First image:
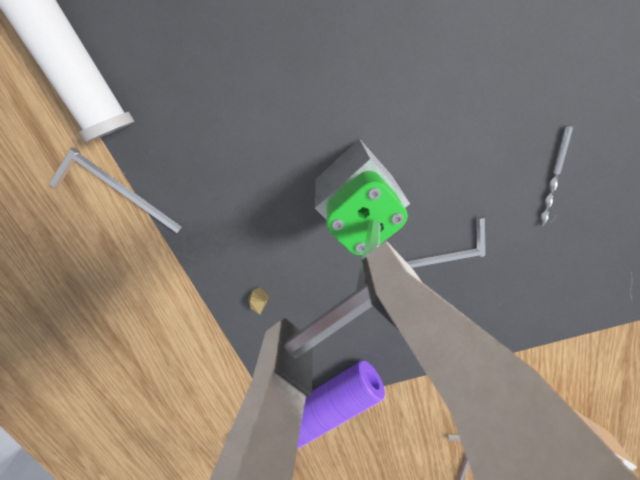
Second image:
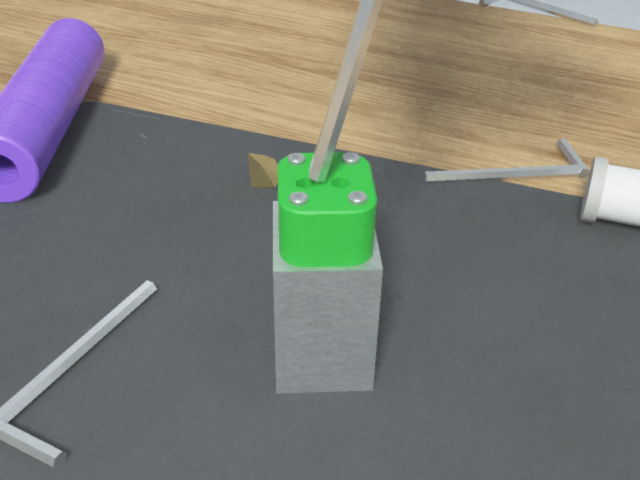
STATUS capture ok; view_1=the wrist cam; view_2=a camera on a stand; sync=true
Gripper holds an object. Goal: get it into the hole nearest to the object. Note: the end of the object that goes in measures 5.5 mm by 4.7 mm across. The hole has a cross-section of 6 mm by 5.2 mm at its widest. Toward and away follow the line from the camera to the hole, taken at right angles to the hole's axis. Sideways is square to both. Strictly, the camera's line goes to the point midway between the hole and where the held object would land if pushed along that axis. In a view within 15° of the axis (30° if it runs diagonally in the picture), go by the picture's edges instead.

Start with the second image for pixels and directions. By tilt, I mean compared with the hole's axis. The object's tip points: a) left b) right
a
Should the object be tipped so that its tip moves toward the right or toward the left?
Its tip should move toward the right.
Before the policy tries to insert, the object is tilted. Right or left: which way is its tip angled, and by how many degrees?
Left, 14 degrees
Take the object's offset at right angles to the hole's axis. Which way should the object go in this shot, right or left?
It should go left.
